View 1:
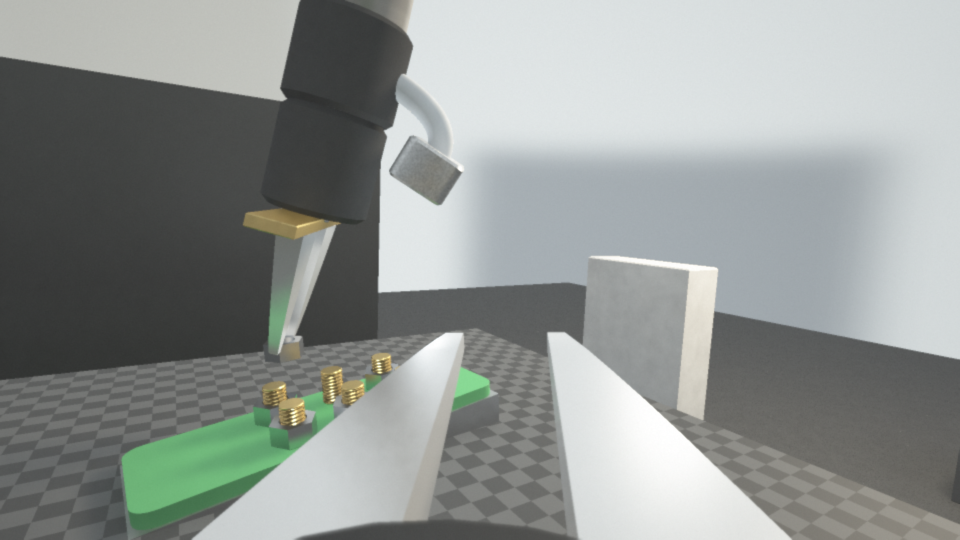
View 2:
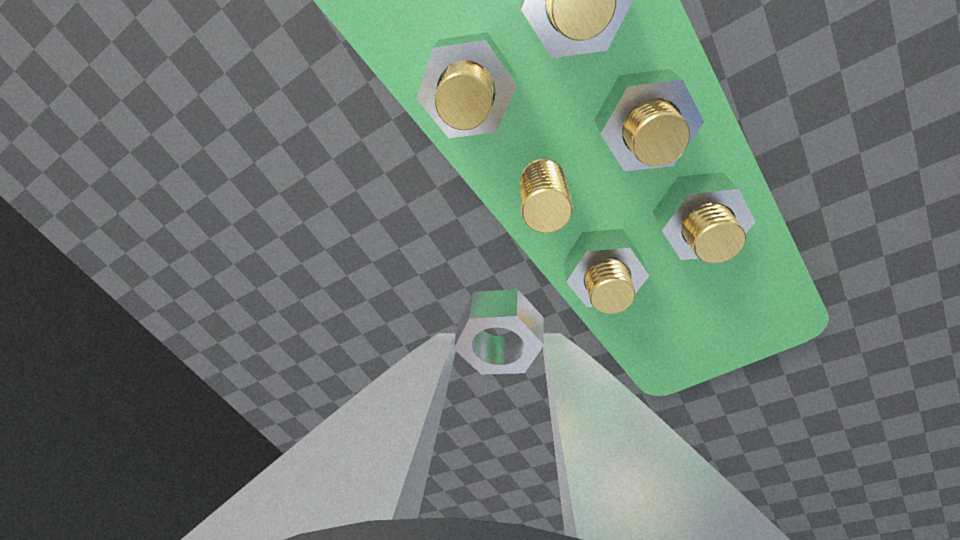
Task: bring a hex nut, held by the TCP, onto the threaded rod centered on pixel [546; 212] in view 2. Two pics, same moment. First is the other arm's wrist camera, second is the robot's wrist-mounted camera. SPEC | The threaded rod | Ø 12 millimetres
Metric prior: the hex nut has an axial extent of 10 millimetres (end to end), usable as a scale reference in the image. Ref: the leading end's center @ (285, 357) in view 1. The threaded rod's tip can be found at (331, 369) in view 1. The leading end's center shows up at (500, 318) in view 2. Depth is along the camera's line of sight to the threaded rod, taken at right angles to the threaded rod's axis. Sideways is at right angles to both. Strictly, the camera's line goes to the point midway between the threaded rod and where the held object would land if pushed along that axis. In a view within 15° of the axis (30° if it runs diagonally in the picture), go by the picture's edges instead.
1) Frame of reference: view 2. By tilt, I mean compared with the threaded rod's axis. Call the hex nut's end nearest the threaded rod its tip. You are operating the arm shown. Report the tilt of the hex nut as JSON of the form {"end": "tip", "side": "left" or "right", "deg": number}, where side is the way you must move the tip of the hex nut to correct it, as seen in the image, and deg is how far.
{"end": "tip", "side": "left", "deg": 2}
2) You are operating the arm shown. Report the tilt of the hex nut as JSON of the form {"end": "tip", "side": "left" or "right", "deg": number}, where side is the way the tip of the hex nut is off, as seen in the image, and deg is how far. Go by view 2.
{"end": "tip", "side": "right", "deg": 2}
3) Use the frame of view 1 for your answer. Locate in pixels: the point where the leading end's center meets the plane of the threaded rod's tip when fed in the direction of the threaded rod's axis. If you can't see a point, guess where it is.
(286, 365)
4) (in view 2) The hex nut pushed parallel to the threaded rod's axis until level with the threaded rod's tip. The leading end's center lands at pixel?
(500, 306)
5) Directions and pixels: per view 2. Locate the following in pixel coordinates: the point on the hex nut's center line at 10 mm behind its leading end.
(498, 346)
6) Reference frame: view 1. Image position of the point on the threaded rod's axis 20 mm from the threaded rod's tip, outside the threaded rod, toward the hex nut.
(327, 335)
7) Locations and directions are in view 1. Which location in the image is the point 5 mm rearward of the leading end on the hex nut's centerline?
(284, 349)
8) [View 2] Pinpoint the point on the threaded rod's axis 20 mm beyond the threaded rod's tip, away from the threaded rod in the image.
(553, 260)
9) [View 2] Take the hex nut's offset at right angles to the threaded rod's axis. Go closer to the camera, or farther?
Closer.
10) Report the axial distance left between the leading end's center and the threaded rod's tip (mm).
5 mm
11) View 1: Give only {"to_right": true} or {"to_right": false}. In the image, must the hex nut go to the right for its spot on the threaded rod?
{"to_right": true}
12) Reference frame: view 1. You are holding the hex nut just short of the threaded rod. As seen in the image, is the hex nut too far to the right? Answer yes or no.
No
